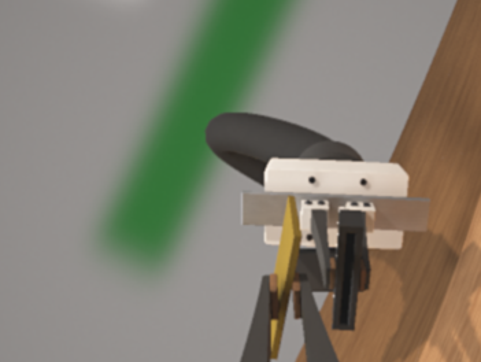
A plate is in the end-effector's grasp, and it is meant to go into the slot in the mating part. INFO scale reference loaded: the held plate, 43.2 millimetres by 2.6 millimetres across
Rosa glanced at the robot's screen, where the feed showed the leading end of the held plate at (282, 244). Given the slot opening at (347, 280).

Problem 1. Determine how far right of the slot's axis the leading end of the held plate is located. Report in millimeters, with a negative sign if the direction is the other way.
-30.0

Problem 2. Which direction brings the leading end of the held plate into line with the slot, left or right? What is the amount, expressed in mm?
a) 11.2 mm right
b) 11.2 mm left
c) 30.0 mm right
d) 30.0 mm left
c

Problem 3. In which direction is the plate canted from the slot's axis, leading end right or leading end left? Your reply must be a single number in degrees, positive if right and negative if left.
-7

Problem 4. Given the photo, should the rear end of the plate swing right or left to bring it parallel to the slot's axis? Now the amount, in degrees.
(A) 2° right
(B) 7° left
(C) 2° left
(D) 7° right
B

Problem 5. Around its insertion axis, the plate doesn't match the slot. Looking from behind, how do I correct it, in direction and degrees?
Counter-clockwise by 9°

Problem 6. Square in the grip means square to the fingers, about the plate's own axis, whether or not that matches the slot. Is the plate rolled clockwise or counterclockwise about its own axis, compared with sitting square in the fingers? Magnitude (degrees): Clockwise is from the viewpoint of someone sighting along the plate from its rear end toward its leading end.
13° clockwise

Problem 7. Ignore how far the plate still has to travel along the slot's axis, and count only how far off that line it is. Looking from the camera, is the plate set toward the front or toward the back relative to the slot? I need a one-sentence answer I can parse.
It is set toward the front.

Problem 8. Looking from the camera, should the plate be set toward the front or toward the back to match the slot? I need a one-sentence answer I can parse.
It should be set toward the back.

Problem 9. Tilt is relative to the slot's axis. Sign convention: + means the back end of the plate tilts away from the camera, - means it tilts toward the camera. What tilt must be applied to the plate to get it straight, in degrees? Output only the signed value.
+4
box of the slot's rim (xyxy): [339, 233, 355, 324]
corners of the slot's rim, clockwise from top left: (346, 233), (355, 233), (347, 324), (339, 324)
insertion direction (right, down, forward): [0.11, -0.32, 0.94]
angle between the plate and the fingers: 0°
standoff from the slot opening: 1.8 mm
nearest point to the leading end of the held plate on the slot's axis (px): (347, 282)
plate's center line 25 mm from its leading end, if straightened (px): (274, 267)
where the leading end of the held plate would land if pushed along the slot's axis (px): (282, 242)
